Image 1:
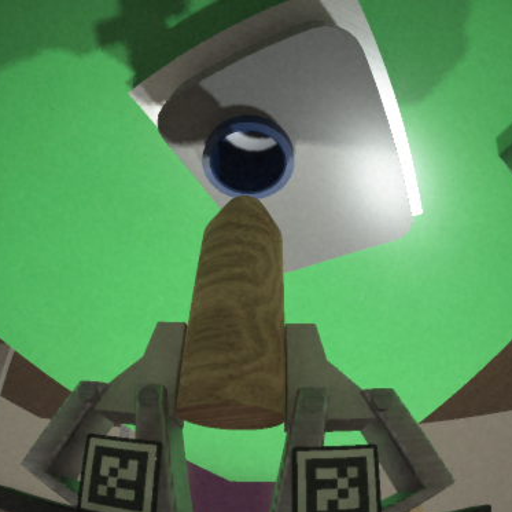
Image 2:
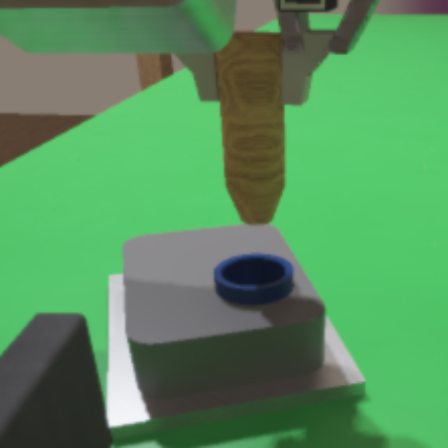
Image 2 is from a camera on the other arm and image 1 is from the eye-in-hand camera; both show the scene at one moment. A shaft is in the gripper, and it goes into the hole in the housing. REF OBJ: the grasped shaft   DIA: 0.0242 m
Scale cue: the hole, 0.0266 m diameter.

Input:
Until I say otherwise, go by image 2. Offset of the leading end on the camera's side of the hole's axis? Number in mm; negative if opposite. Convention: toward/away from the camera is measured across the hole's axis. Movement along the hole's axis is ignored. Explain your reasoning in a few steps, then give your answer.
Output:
Image 2: leading end at [256, 219], hole at [253, 270]
Image 1: leading end at [245, 210], hole at [247, 163]
Let g be the gap along the axis, d the offset away from image 2's camera, and s the offset to the right in image 2
s ≈ 2.6 mm
In image 2 it looks 20.7 mm out along the axis: 0.9 g + 0.44 d = 20.7
In image 1 it looks 16.0 mm out along the axis: 0.49 g + 0.8 d + 0.35 s = 16.0
Solving: g = 19.7 mm, d = 6.8 mm
=> -6.8
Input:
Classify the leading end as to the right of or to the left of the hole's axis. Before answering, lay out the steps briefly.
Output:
Leading end at [256, 219], hole at [253, 270]
Gap along the axis ≈ 19.7 mm
Pushed straight in, it lands at [259, 263]
Its miss has a component of 6.1 px to the right
Scale that way ≈ 2.36 px/mm
Offset = 6.1 / 2.36 = 2.6 mm
=> Right
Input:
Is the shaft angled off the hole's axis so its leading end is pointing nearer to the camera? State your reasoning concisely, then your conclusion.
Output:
If it were straight, the shaft would be seen about 69° from end-on
It's seen about 70° from end-on
Its rear end leans 70 - 69 = 1° further from the camera, so its leading end points nearer to the camera
=> Yes
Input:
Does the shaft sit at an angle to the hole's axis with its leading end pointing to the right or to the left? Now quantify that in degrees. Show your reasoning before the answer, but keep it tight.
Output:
Leading end at [256, 219]
50 mm back along its center line: [251, 88]
If it were straight, that would be at [249, 89]
The difference has a component of 2.1 px to the right
At about 2.74 px/mm, that's 2.1 / 2.74 = 0.8 mm
Its rear end leans asin(0.8 / 50) = 1° that way, so its leading end points to the left
=> 1 degree left
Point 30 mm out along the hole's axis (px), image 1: [243, 212]
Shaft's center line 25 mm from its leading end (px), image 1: [240, 266]
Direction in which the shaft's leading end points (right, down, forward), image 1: [0.03, -0.87, 0.49]
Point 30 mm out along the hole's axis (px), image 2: [249, 201]
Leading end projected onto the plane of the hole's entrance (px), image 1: [247, 179]
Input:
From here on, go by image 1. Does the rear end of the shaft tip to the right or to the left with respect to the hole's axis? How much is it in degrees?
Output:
0 degrees
